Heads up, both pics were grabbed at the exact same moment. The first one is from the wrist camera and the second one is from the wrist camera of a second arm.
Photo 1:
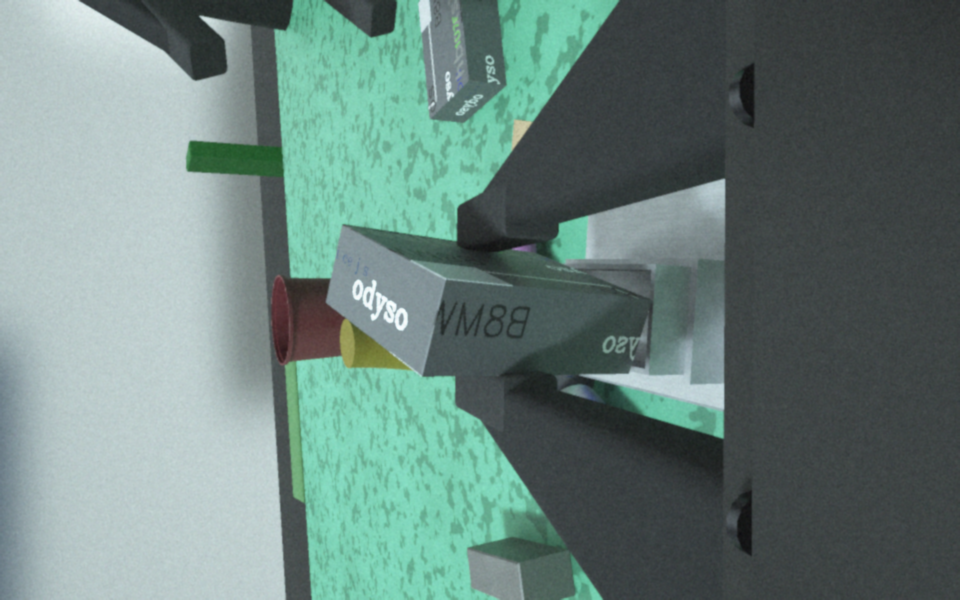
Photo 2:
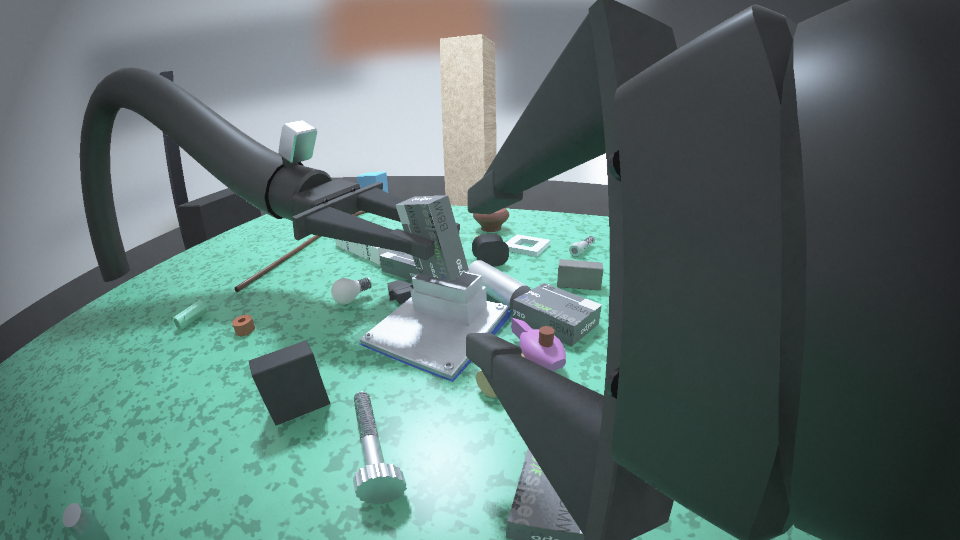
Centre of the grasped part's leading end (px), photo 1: (578,308)
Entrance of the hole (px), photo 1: (586,312)
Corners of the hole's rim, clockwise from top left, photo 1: (540,268), (651,269), (645,369), (535,346)
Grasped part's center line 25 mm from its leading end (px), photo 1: (503,302)
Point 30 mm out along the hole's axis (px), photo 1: (484,309)
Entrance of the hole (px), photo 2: (446,276)
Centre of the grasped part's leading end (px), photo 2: (442,272)
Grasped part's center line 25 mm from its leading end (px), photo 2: (433,242)
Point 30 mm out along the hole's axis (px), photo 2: (442,241)
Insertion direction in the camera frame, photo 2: [0.05, 0.88, 0.47]
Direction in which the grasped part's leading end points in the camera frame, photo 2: [0.24, 0.88, 0.40]
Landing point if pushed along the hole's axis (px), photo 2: (443,277)
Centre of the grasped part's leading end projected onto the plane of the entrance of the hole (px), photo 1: (592,308)
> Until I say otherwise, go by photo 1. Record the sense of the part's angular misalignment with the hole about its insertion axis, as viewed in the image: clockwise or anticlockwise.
clockwise
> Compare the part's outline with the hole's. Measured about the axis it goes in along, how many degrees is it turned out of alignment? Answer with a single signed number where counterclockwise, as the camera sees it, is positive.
-14.8 degrees
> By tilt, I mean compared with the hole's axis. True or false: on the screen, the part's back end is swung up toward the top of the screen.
True
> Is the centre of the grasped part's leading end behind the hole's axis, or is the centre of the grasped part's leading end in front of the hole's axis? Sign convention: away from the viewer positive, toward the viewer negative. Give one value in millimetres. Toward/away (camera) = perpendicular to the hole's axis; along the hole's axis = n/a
-2
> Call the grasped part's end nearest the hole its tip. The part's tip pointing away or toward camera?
away
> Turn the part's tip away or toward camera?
toward
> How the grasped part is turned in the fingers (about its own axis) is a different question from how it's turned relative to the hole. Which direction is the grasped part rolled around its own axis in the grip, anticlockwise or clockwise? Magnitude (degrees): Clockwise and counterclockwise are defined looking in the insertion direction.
18.4 degrees clockwise
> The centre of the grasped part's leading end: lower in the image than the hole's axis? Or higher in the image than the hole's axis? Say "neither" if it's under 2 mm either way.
neither
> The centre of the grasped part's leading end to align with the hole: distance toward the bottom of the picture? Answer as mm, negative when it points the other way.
1
